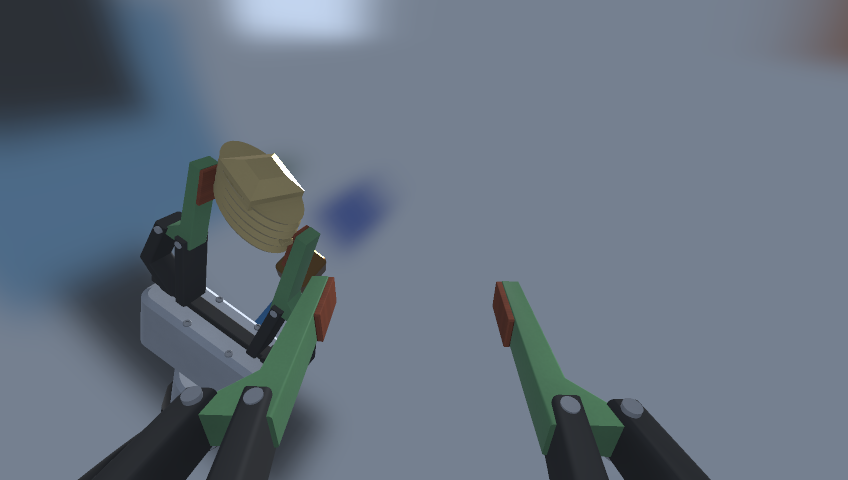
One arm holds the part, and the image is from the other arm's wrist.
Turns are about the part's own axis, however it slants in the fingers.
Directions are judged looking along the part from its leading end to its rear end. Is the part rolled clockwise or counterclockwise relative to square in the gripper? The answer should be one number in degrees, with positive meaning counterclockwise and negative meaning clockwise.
-19

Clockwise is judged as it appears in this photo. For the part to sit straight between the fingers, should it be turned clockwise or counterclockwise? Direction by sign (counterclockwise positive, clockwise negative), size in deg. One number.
+19
